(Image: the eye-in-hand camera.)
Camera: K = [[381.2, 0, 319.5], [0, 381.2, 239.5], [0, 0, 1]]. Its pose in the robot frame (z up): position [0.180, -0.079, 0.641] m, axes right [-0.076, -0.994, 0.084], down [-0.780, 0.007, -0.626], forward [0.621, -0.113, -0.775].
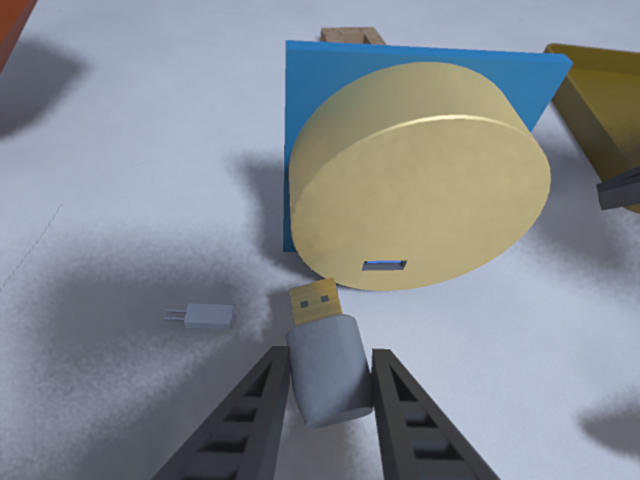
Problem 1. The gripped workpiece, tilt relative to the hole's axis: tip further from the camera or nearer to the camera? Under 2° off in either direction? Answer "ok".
ok
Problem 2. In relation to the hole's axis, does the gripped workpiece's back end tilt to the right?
Yes
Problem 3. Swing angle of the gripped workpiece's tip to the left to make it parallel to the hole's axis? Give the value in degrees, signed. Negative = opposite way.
-6
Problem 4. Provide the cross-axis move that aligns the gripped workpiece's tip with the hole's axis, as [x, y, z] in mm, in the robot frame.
[0.0, -20.5, 0.3]
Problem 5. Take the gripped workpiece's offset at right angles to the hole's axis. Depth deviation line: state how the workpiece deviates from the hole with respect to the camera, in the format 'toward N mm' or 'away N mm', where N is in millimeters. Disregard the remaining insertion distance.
toward 4.2 mm
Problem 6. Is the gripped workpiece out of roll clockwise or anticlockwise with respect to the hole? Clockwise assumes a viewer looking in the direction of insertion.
Anticlockwise
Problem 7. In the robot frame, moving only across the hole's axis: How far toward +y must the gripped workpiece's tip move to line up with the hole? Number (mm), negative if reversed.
-20.5
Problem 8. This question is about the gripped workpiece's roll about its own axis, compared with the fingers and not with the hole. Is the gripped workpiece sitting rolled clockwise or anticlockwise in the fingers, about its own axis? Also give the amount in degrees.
11° anticlockwise
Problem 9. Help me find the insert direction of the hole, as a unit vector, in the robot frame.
[1.00, 0.00, 0.00]
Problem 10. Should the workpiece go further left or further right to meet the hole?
right
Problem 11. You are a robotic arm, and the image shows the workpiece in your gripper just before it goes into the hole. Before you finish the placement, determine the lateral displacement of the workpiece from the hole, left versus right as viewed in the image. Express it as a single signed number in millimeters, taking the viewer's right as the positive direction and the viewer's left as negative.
-20.0 mm
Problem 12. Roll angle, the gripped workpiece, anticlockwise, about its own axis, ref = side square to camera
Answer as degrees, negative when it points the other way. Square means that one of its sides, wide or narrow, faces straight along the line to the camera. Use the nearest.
+7
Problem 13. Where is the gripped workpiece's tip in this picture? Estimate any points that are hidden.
(312, 286)
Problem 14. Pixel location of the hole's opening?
(384, 265)
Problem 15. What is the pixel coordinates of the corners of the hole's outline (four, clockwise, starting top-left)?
(364, 260), (407, 260), (403, 269), (361, 270)
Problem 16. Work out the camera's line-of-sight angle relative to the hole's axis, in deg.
57
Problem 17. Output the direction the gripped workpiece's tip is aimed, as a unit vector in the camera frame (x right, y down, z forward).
[-0.18, -0.77, 0.61]
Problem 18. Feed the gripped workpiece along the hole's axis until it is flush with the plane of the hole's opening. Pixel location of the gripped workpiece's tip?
(311, 267)
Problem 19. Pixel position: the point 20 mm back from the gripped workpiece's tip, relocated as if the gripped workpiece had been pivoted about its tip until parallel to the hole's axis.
(318, 360)
